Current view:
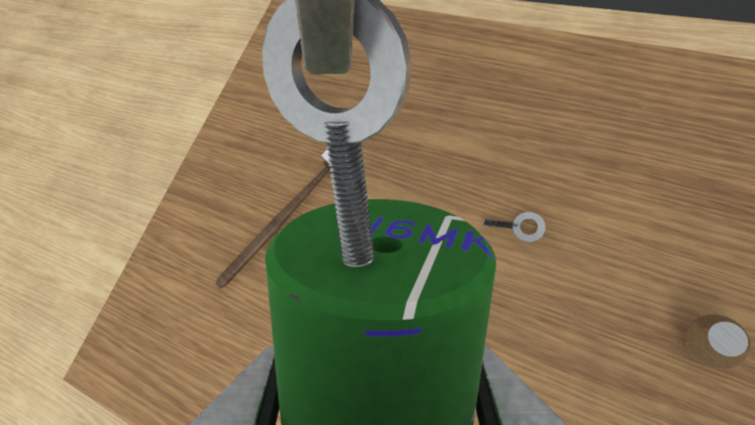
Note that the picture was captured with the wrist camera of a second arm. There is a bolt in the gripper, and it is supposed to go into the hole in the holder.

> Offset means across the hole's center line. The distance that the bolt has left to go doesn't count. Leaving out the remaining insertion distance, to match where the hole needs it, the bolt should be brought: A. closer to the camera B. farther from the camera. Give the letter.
B
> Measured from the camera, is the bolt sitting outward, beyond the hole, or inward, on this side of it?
Inward
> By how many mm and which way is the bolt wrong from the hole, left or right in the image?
4.3 mm left
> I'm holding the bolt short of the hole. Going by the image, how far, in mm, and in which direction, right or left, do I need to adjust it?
4.3 mm, right
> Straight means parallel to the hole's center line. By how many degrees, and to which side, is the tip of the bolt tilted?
6.2° to the right
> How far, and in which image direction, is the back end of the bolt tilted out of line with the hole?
6.2° to the left
